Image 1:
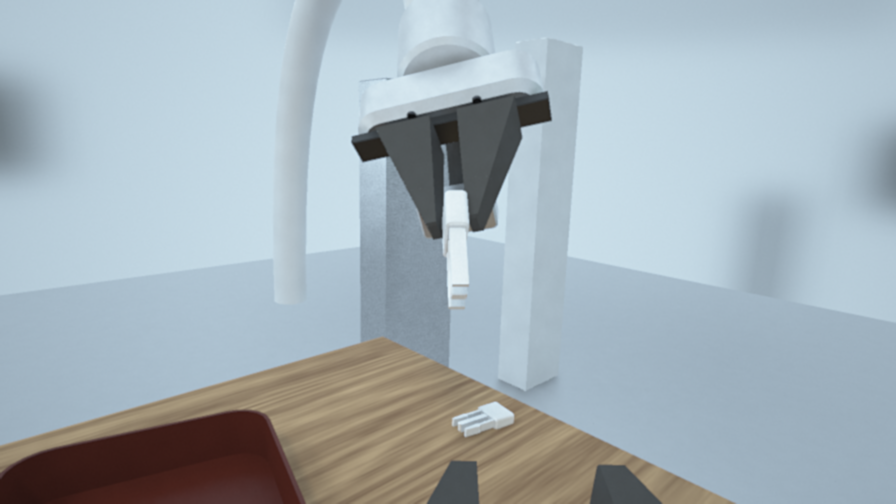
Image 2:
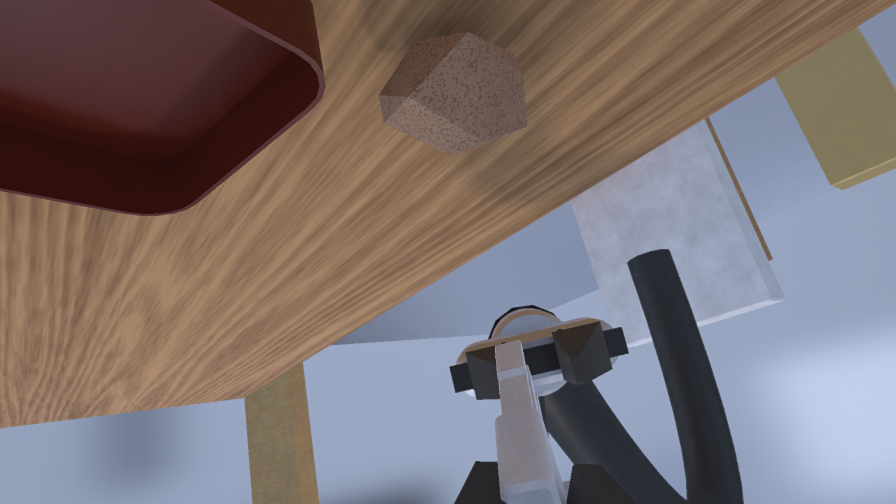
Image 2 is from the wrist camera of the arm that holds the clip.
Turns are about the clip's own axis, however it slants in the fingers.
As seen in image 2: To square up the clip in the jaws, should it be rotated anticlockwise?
no

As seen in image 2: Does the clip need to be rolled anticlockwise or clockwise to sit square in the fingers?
clockwise

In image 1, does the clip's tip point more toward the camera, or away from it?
toward

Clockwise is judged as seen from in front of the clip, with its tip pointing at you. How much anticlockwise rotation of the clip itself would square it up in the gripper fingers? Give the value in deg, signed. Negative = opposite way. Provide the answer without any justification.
19

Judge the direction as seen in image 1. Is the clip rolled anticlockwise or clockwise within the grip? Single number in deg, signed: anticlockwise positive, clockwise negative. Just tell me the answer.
-19
